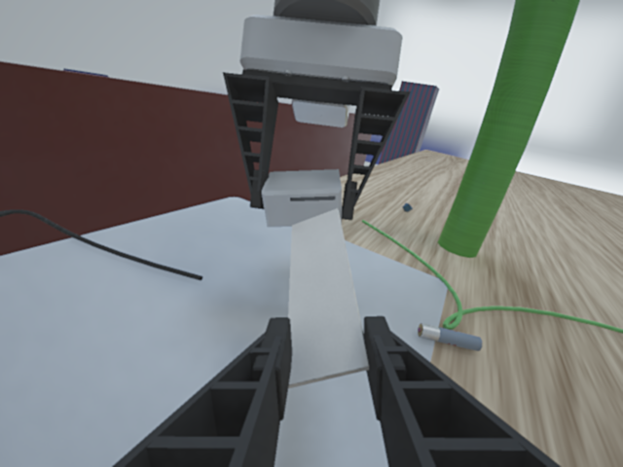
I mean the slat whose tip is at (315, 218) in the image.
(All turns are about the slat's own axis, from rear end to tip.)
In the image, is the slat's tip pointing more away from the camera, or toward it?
Away
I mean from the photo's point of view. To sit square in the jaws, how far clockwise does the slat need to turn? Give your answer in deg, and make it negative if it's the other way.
20
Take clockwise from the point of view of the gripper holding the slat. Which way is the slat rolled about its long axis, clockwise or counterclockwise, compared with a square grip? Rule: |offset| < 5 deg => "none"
Counterclockwise
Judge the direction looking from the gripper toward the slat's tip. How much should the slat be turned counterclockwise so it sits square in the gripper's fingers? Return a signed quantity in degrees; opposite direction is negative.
-20
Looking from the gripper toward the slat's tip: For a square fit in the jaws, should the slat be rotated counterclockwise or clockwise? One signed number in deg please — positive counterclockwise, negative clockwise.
-20
